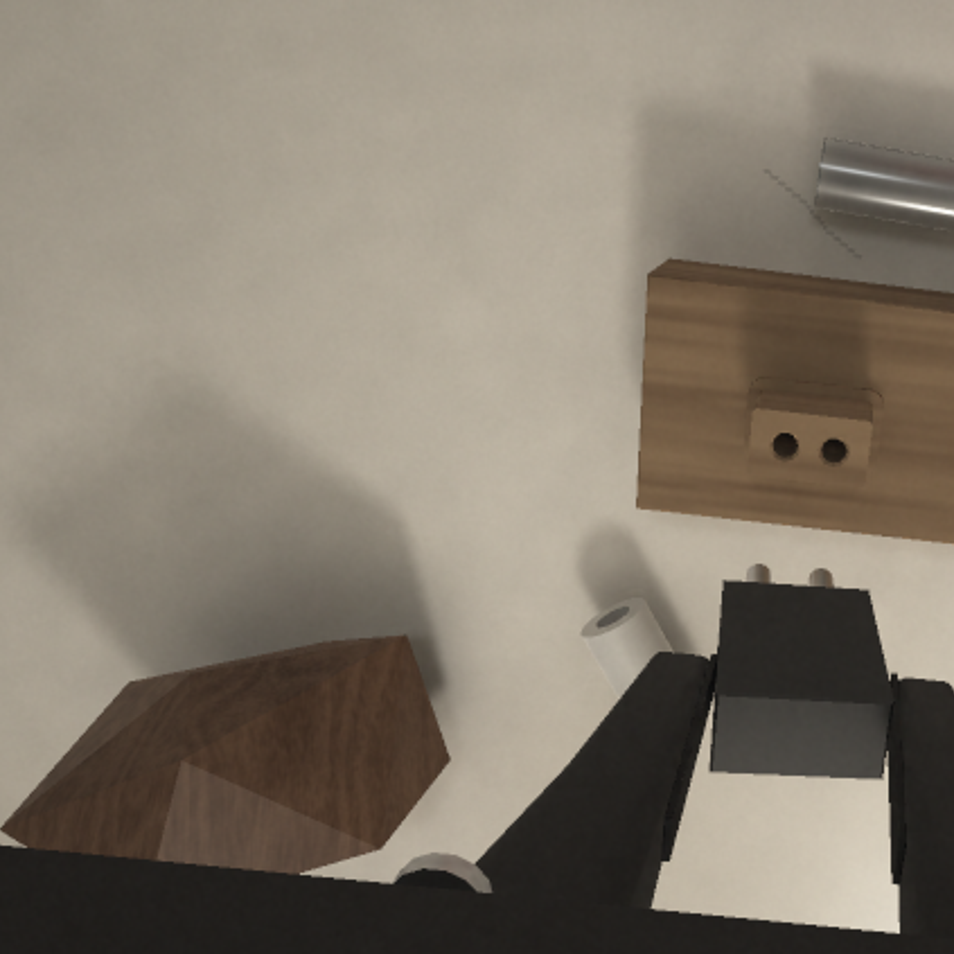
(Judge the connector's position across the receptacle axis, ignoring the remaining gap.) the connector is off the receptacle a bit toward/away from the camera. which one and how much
away, 4 mm
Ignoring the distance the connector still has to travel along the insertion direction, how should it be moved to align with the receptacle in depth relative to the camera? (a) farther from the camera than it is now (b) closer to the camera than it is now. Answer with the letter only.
b
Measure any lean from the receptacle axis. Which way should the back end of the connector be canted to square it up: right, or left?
It should be canted left.
